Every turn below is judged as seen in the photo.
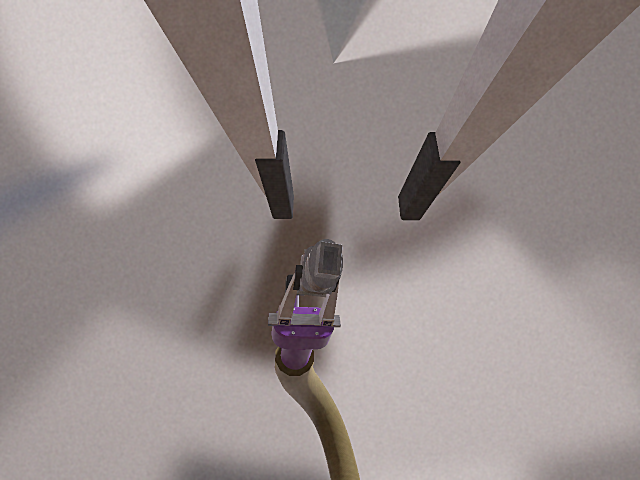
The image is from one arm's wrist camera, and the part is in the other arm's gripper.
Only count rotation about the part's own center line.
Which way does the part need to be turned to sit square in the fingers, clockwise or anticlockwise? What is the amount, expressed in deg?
4.4° anticlockwise
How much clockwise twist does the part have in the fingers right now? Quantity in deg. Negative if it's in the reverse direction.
+4.4
